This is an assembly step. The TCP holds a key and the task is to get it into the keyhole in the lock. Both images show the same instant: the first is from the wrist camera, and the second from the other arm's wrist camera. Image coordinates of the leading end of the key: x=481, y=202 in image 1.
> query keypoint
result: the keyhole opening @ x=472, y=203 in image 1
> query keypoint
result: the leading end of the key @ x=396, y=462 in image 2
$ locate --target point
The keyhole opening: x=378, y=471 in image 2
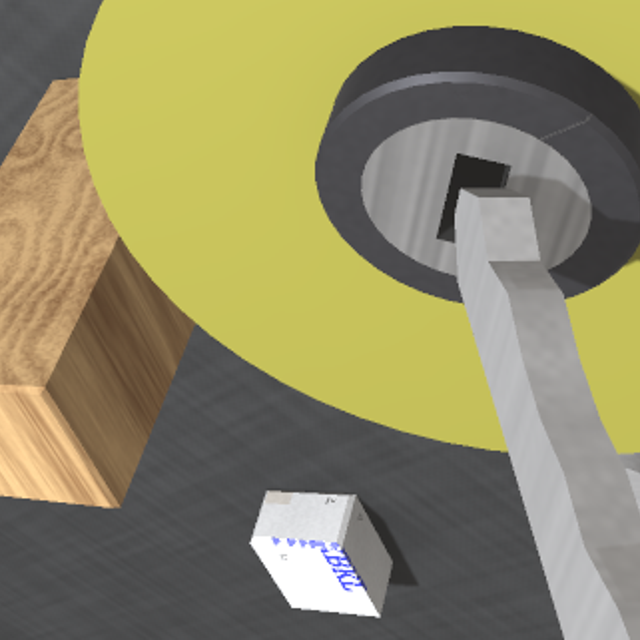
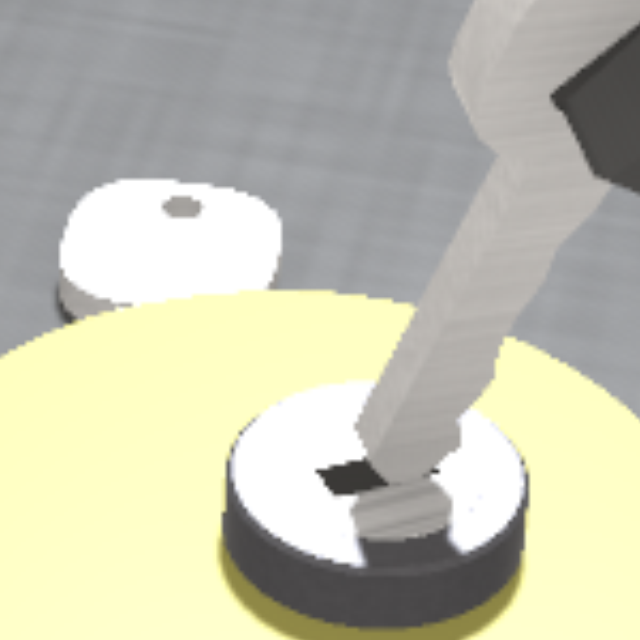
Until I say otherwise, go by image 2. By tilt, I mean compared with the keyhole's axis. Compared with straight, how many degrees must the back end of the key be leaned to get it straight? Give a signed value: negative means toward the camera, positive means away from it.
+15°
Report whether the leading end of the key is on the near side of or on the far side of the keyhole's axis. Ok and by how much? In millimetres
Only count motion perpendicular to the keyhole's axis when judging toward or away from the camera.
far side, 0.1 mm
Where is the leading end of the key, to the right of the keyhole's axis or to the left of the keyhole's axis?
right
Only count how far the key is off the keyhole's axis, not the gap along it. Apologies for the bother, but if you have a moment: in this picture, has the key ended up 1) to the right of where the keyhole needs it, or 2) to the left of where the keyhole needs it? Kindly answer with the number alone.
1
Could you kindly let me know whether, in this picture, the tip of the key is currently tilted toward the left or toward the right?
The tip is tilted toward the left.
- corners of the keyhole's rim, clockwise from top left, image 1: x=456, y=152, x=511, y=164, x=487, y=250, x=436, y=238
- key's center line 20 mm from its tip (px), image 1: x=582, y=493
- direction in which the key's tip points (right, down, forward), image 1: [0.00, -0.63, 0.78]
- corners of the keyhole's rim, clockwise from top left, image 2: x=314, y=470, x=420, y=443, x=442, y=472, x=334, y=500
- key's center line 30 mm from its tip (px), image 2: x=560, y=168
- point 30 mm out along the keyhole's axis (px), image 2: x=410, y=65
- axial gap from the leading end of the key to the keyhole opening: 0.7 mm
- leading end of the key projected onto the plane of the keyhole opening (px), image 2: x=395, y=472
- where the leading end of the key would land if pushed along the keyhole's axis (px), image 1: x=483, y=193
